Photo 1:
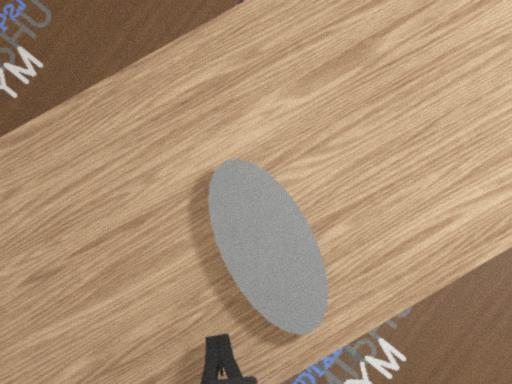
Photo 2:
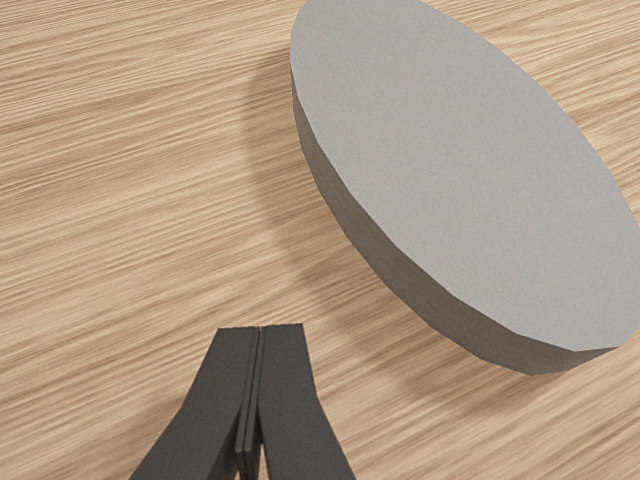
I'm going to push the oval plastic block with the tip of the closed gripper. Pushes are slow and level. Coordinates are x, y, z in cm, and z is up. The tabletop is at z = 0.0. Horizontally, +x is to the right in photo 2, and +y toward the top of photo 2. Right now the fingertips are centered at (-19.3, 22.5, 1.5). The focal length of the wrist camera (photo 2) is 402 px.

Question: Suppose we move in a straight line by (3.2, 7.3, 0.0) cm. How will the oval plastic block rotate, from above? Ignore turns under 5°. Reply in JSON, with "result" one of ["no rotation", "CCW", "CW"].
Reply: {"result": "CW"}

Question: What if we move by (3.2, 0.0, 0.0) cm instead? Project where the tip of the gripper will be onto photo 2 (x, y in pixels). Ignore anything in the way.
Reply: (415, 344)

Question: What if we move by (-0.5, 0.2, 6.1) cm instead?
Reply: (104, 93)
